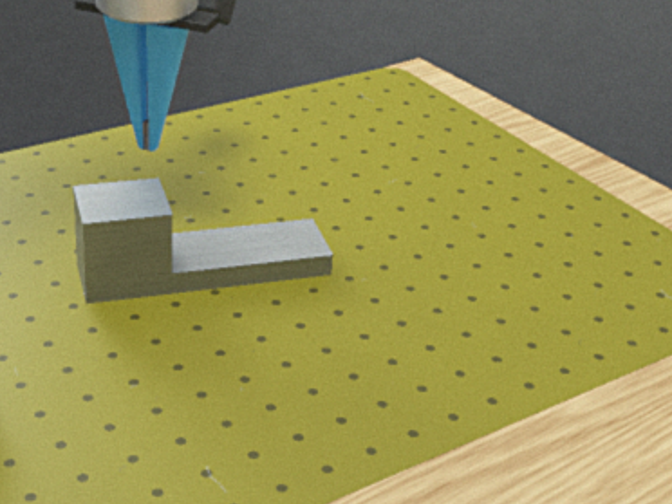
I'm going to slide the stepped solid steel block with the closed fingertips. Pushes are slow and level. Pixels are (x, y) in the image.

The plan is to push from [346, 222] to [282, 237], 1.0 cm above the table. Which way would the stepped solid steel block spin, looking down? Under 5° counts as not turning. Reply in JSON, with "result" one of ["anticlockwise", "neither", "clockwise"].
{"result": "neither"}
